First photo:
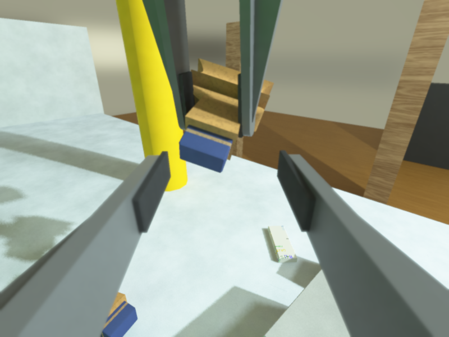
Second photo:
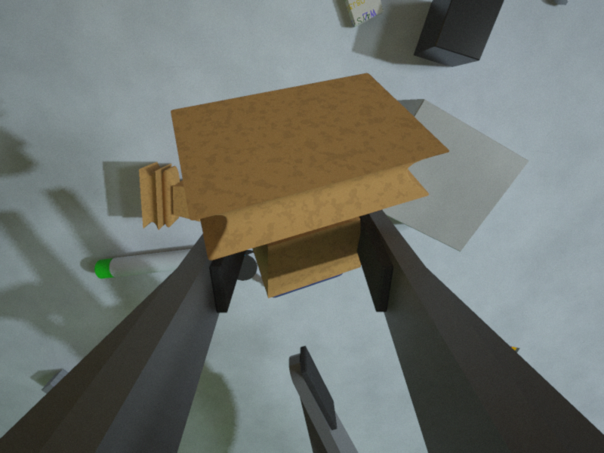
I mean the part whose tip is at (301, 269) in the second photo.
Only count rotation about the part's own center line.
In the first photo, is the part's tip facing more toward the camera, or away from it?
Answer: toward
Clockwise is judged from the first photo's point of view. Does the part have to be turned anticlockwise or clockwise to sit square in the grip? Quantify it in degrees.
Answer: 20 deg anticlockwise
